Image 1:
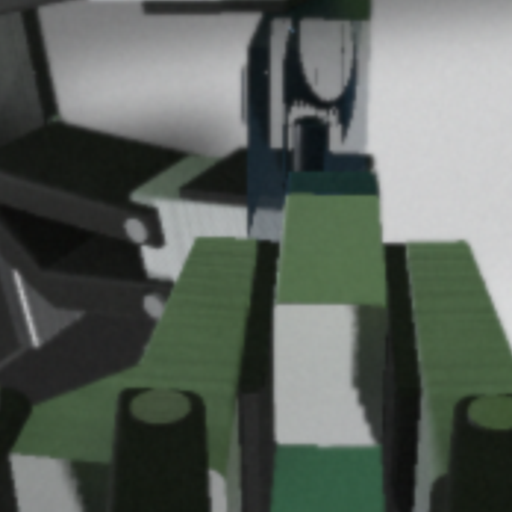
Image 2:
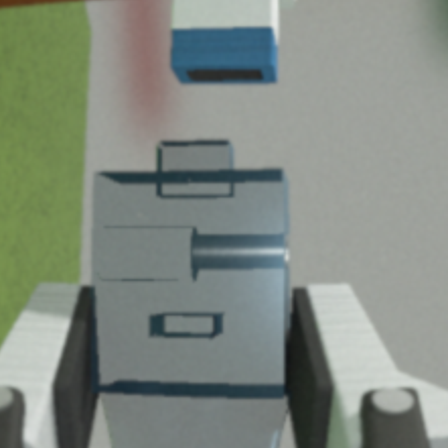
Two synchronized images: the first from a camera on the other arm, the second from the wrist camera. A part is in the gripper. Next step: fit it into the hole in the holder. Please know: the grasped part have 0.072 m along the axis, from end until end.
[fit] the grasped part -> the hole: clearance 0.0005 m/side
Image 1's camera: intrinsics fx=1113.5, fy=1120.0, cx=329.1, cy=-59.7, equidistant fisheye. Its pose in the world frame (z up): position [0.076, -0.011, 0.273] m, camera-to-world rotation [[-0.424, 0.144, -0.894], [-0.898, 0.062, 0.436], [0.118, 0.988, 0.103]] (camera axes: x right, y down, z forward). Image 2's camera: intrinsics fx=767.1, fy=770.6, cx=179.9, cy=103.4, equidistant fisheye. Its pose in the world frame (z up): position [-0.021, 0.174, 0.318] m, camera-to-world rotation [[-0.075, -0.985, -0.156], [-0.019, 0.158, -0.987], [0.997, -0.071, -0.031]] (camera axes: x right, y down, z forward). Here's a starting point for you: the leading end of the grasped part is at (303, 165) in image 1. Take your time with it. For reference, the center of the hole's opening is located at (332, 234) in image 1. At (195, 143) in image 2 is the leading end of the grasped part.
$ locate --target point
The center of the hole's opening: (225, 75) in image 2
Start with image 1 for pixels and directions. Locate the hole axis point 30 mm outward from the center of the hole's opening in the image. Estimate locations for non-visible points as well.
(333, 141)
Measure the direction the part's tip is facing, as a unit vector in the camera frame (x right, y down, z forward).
[-0.05, 0.18, -0.98]
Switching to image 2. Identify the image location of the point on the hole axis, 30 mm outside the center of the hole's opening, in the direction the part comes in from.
(219, 258)
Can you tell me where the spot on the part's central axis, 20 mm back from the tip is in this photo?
(194, 271)
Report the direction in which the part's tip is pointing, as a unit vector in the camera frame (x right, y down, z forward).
[0.01, -0.97, 0.22]
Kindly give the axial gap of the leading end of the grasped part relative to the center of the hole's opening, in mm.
12
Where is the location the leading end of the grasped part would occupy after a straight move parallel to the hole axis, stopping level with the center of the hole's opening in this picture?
(198, 68)
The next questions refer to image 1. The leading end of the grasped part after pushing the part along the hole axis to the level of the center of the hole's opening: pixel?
(300, 205)
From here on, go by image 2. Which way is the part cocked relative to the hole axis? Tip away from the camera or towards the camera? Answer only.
Towards
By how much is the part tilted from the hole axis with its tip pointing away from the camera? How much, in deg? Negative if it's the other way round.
-2
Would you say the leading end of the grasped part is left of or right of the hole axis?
Left
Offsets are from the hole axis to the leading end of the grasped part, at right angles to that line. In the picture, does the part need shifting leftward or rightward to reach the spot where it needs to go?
It needs shifting rightward.
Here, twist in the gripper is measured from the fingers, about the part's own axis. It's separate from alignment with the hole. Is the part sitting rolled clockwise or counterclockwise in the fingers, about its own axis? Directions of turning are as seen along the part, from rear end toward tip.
Counterclockwise
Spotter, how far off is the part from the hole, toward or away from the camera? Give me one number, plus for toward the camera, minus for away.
+3 mm
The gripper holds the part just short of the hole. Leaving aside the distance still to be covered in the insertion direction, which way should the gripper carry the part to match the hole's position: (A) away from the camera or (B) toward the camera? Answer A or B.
A
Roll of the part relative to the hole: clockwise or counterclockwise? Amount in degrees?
1° counterclockwise
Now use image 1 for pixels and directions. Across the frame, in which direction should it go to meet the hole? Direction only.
right
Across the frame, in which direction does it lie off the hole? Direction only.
left
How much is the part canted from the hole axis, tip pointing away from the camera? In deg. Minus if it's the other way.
-1
